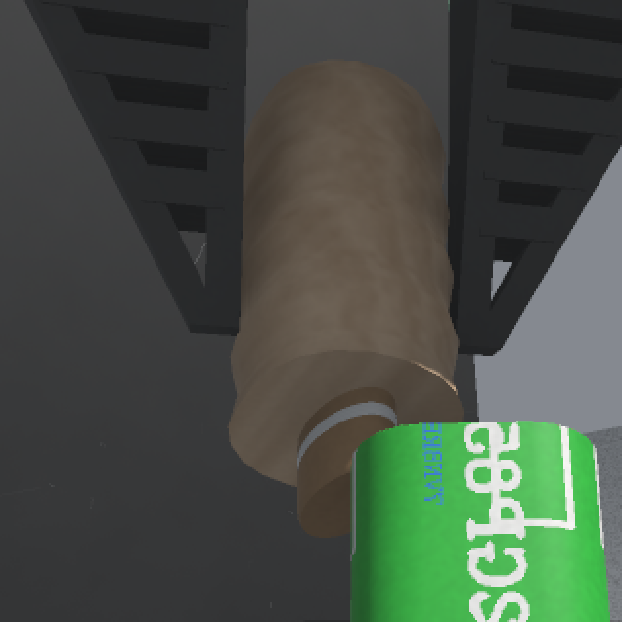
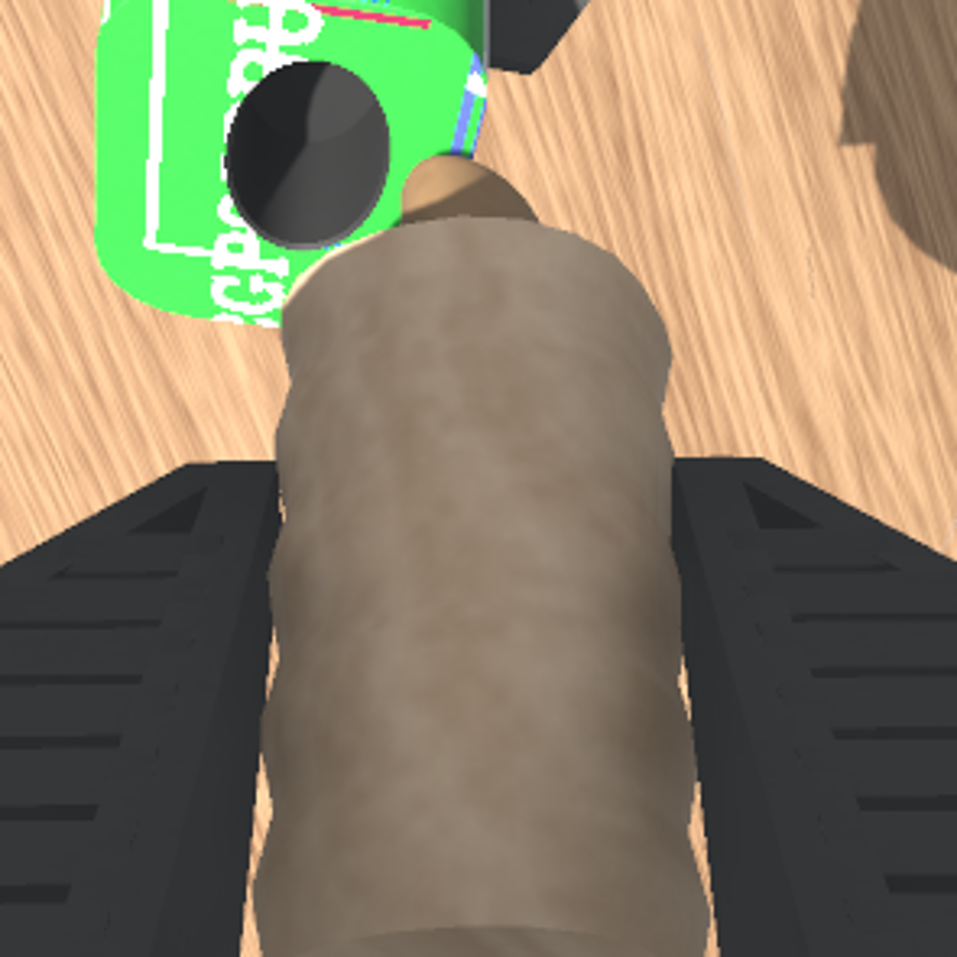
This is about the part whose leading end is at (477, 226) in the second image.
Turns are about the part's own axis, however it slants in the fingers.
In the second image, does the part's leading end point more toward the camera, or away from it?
Away
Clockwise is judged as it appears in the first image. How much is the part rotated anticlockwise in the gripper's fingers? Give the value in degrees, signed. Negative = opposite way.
-22
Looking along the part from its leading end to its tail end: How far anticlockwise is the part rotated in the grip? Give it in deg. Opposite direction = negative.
-22
